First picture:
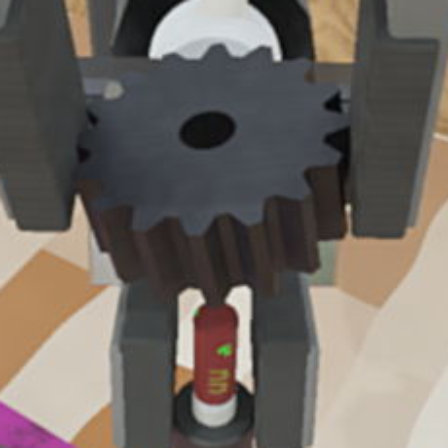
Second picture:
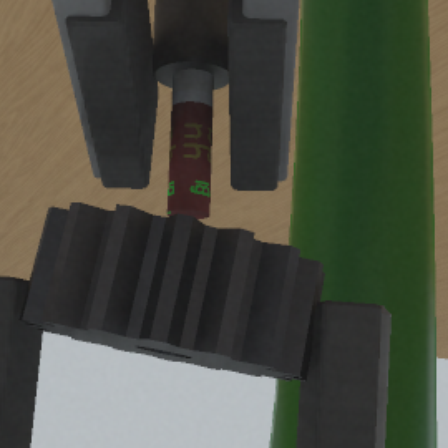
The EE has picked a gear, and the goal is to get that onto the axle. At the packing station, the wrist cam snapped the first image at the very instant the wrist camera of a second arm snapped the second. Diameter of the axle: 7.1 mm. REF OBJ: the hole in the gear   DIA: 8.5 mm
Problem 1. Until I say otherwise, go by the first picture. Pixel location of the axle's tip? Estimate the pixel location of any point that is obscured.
(215, 318)
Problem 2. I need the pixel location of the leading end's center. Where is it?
(224, 204)
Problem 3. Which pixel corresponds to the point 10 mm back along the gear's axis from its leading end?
(213, 158)
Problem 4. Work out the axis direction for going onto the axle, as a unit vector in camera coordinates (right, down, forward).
[-0.05, 0.68, 0.73]
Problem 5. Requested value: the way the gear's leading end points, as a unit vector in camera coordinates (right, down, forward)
[0.12, 0.67, 0.73]
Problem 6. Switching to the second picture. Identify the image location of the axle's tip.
(188, 214)
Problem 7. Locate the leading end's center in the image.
(186, 245)
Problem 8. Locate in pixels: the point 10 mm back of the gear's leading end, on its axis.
(171, 313)
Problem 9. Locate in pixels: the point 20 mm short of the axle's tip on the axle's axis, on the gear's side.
(184, 336)
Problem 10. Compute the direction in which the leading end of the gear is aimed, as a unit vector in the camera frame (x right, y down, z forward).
[0.19, -0.95, 0.25]
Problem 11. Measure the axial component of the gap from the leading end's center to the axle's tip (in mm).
8.5
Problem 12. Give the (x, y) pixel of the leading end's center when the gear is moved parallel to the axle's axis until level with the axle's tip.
(188, 189)
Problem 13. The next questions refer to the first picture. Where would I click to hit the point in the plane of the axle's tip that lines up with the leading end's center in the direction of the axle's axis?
(223, 241)
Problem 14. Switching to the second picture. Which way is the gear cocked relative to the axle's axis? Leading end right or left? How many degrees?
10° right
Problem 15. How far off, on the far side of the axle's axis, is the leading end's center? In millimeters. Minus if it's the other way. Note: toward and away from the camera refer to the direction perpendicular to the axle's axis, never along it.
-15.9
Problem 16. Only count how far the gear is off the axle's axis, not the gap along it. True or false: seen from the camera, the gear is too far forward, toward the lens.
True
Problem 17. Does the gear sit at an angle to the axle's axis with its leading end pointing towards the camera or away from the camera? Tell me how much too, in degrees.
1° towards
